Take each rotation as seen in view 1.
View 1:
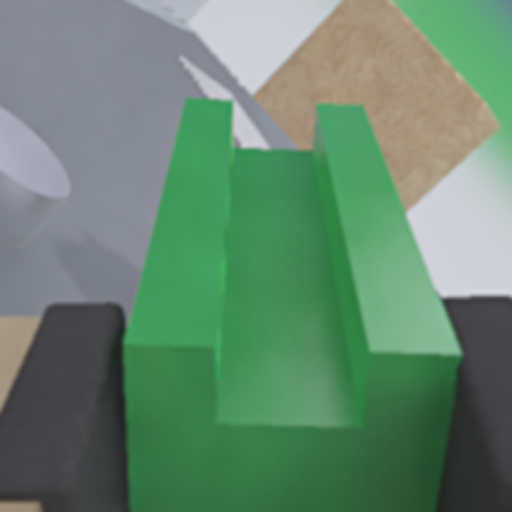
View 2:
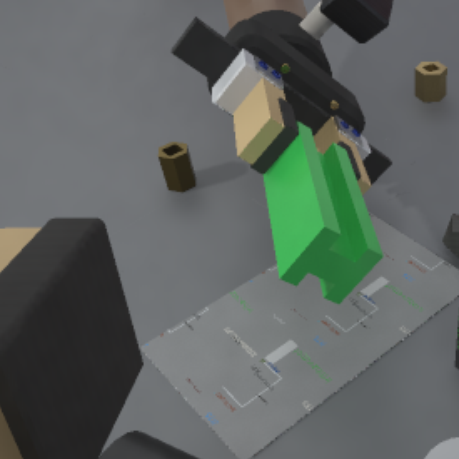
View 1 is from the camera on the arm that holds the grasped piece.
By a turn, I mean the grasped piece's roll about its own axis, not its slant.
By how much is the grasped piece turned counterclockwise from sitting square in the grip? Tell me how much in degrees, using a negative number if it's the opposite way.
-4
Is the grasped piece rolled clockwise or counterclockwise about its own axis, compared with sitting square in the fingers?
clockwise
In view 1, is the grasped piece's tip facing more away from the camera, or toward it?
away
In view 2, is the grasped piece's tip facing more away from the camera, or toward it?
toward
